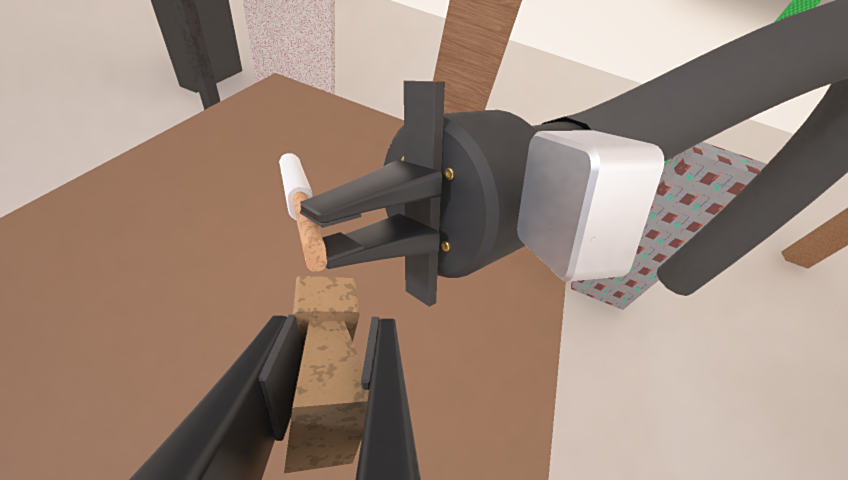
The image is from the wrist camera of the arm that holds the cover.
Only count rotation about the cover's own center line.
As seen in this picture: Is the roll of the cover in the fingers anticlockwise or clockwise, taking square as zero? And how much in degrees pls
clockwise, 14°
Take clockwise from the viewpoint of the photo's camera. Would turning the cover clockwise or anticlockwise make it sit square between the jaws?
anticlockwise
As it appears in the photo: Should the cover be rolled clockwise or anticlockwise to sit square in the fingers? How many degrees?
anticlockwise, 14°
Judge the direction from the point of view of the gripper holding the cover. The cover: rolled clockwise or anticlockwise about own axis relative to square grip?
clockwise
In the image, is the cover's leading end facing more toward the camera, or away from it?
away
